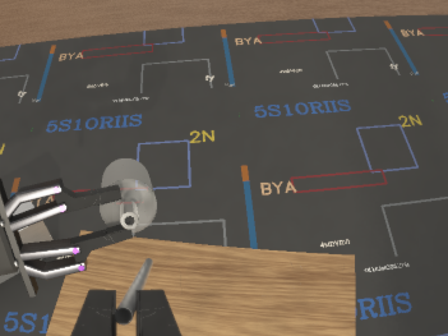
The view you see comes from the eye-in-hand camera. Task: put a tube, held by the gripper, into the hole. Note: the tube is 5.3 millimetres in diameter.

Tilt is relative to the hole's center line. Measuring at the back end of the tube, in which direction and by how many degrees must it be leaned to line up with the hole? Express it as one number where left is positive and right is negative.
-4°

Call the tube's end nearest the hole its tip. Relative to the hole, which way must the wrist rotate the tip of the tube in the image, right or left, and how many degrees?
Left, 4 degrees

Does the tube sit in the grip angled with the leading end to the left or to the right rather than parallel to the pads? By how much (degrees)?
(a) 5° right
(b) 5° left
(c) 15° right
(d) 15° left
a

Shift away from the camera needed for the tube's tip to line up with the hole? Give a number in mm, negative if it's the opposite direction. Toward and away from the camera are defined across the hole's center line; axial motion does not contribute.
-5.5

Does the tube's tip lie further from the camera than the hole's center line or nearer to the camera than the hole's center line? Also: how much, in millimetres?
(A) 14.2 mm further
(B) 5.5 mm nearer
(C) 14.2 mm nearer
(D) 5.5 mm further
D

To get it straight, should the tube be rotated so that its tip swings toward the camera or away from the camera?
Toward the camera

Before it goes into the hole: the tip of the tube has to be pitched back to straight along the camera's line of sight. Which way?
Toward the lens

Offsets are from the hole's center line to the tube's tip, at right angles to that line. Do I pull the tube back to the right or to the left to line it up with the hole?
left

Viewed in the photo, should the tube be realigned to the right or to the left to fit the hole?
Left

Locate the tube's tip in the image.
(148, 262)

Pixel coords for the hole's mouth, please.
(129, 220)

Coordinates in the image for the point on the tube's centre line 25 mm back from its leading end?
(146, 267)

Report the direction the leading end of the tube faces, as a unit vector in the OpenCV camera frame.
[0.09, 0.19, 0.98]

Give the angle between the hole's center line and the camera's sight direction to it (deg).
19

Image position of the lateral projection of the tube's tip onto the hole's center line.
(132, 256)

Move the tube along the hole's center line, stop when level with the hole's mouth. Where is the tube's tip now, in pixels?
(142, 226)
